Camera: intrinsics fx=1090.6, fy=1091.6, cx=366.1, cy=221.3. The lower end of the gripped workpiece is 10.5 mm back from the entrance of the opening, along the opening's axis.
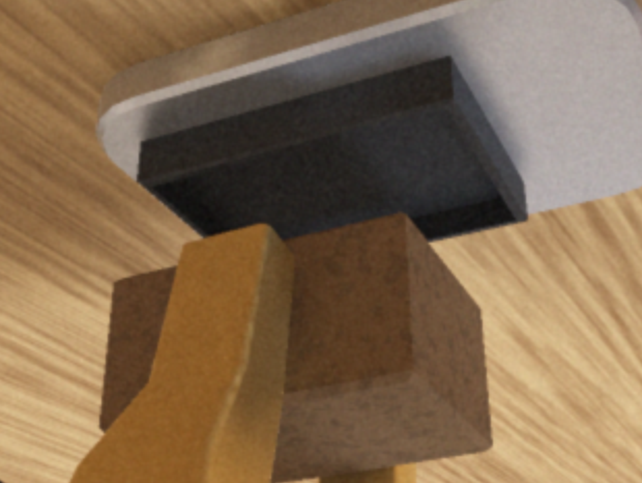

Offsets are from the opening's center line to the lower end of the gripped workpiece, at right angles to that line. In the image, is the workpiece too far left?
Yes
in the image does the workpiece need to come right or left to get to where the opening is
right
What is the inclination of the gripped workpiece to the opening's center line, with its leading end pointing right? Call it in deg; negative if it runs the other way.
-0.1
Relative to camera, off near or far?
Far
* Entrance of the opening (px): [339, 204]
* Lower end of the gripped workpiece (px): [303, 290]
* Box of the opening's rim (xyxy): [150, 109, 516, 277]
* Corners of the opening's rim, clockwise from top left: [150, 186], [446, 109], [516, 220], [256, 277]
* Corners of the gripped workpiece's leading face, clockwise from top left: [123, 278], [400, 212], [472, 301], [226, 352]
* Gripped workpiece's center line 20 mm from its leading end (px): [302, 442]
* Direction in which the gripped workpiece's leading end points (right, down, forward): [-0.03, -0.87, 0.50]
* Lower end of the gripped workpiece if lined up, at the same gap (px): [340, 276]
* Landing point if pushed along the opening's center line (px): [303, 218]
